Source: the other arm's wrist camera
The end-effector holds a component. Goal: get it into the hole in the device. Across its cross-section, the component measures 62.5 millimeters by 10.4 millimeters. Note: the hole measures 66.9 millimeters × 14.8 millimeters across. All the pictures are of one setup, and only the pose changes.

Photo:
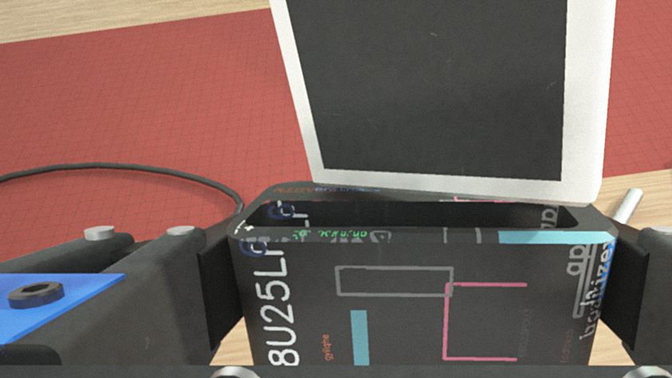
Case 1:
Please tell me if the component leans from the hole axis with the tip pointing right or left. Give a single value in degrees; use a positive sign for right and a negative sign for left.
+7

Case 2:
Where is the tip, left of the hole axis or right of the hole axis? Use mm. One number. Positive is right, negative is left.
+5.7

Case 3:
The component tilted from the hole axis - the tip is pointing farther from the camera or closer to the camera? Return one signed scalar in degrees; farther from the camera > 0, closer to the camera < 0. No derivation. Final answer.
+2

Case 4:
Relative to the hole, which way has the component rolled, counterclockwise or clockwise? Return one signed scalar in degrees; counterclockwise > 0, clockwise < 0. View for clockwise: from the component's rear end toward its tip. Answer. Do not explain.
-28
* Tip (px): [437, 188]

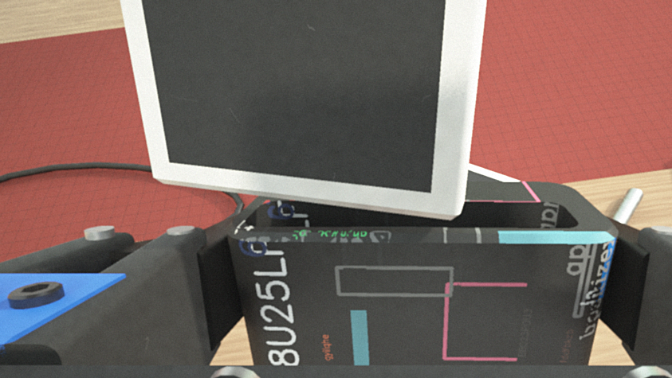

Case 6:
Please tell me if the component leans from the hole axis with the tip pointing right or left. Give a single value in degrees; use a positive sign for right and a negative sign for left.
-3

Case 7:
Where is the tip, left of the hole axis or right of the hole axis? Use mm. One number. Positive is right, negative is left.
-21.2

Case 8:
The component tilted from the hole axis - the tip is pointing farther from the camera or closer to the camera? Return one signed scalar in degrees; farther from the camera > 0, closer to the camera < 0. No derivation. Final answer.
-1

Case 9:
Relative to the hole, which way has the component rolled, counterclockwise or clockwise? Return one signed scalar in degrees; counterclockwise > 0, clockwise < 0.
-12
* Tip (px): [305, 194]

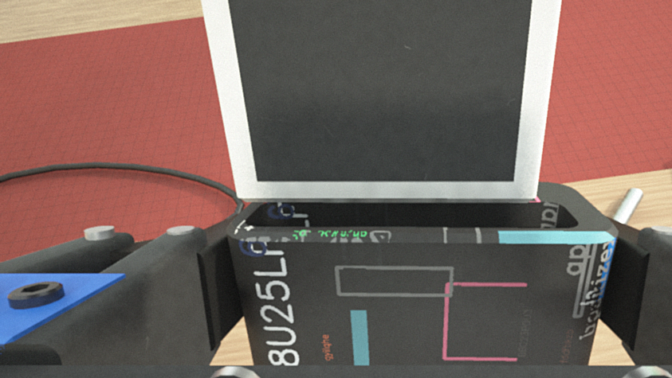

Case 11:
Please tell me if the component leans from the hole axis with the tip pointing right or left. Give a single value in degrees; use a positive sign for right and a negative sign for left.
0

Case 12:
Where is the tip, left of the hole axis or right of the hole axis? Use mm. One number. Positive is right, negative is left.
-5.0

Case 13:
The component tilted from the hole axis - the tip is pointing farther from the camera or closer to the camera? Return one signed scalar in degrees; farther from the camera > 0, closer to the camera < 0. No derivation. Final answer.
0

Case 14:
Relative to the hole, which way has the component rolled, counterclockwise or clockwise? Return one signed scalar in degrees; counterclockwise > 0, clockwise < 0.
0
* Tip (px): [386, 196]

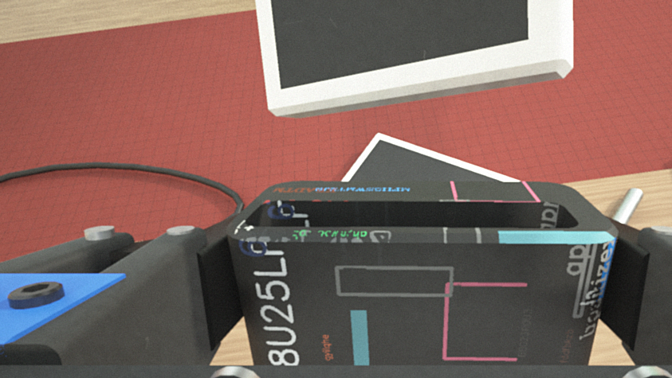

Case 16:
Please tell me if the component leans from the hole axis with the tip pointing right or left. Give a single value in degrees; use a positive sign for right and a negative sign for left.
+4

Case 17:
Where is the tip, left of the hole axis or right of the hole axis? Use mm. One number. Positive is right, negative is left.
-2.0

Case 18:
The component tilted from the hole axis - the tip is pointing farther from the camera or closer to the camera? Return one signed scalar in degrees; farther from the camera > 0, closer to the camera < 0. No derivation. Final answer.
-15

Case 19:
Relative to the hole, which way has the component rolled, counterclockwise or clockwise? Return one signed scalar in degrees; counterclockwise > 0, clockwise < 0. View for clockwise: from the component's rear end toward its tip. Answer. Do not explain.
-27
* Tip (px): [400, 99]

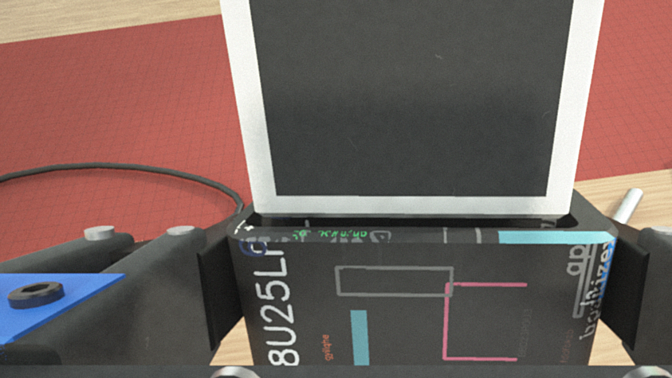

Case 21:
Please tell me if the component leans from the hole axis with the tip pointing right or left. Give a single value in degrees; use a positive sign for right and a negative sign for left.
0

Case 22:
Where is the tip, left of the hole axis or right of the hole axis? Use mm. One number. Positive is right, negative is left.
0.0

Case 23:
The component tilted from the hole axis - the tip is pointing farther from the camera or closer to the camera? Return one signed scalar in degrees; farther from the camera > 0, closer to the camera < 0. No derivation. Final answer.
0

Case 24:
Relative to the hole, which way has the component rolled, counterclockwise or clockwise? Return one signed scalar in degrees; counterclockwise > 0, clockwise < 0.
0
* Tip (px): [410, 210]

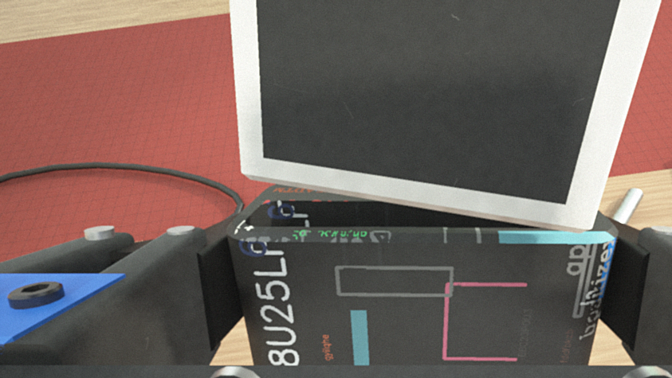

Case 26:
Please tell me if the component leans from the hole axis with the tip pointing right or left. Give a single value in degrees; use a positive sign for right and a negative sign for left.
-6

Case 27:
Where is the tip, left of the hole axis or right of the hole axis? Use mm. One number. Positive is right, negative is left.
-0.3

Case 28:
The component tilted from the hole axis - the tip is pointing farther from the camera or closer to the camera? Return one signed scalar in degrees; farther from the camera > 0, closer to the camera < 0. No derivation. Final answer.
0

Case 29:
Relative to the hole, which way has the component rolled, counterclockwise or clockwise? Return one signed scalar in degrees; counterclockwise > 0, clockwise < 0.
-11
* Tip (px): [409, 198]

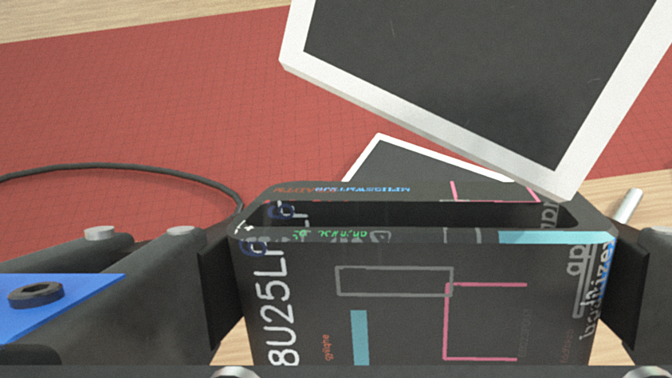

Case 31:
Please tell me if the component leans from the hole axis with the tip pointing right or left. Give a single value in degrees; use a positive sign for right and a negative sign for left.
-22

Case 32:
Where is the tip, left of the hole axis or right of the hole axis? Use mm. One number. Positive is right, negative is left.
+2.0

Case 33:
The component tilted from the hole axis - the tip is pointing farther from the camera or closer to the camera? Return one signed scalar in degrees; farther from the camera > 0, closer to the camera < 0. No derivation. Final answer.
+4

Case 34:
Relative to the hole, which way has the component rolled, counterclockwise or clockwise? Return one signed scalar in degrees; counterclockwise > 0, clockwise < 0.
-17
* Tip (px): [420, 130]
